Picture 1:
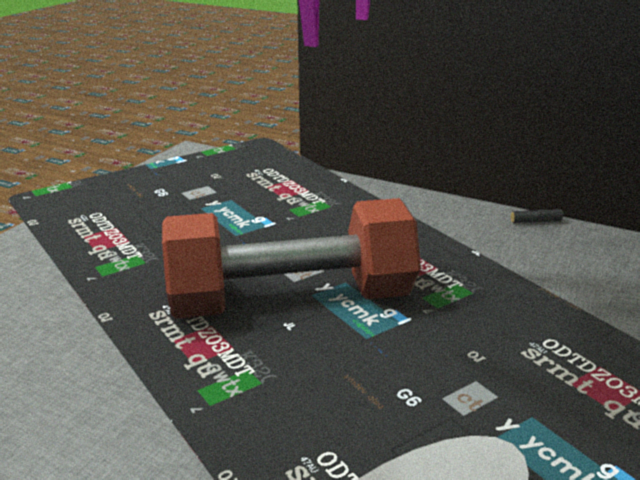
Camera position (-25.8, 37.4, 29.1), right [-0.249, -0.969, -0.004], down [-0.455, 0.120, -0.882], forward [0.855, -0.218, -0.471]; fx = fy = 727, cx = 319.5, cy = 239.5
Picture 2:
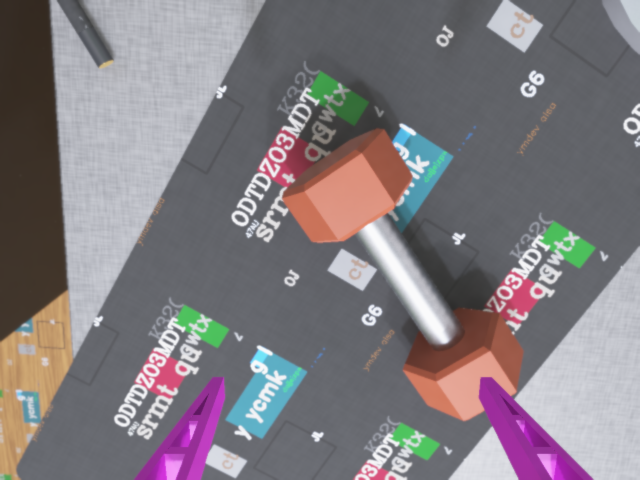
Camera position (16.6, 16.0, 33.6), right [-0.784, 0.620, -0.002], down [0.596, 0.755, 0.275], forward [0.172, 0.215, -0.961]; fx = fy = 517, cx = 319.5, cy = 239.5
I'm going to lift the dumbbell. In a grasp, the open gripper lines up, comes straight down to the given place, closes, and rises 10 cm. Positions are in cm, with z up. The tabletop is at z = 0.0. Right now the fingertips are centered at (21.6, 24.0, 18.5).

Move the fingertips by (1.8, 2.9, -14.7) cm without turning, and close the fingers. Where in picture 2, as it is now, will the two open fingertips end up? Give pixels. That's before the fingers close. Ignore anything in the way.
(275, 305) and (411, 305)

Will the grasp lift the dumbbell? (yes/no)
no

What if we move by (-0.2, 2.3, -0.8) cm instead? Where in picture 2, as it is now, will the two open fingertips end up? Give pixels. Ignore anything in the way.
(275, 418) and (514, 418)
